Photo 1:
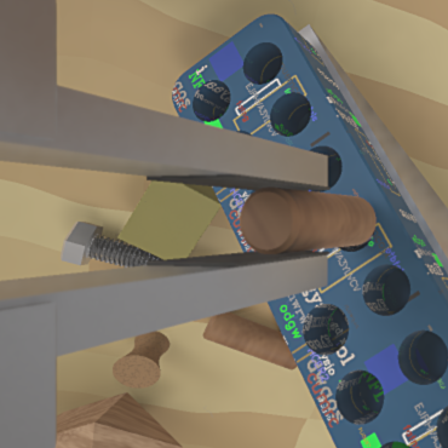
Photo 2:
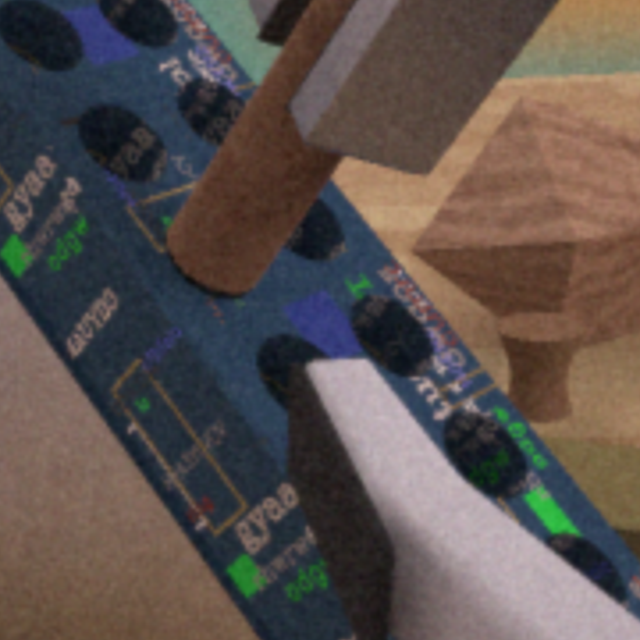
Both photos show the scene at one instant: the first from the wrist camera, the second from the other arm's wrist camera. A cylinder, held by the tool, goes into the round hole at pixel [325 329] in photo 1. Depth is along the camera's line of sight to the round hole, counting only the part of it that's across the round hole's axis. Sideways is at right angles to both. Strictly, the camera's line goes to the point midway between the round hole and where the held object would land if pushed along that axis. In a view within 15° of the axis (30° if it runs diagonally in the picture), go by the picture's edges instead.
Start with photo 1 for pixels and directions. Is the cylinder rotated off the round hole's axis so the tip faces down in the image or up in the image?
Up

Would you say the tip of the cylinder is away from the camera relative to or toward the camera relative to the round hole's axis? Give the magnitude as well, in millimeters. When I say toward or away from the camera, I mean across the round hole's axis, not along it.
Toward, 5.7 mm

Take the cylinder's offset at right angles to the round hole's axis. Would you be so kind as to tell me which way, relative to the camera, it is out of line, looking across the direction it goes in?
Toward the camera

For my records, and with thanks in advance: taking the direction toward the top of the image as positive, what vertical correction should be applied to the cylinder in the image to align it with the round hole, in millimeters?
-37.4 mm

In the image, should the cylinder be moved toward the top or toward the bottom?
Bottom

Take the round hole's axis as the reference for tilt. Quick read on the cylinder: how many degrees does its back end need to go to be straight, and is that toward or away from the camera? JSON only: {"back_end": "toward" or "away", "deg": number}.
{"back_end": "away", "deg": 2}
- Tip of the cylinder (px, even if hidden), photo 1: [354, 220]
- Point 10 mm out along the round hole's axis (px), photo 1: [310, 330]
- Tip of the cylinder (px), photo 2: [209, 261]
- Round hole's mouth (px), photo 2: [218, 115]
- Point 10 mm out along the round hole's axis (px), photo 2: [247, 77]
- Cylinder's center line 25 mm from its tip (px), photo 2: [285, 145]
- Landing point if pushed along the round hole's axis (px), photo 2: [205, 265]
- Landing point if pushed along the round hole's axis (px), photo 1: [355, 221]

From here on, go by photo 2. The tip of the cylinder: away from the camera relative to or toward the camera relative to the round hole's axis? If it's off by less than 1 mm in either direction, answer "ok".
Toward
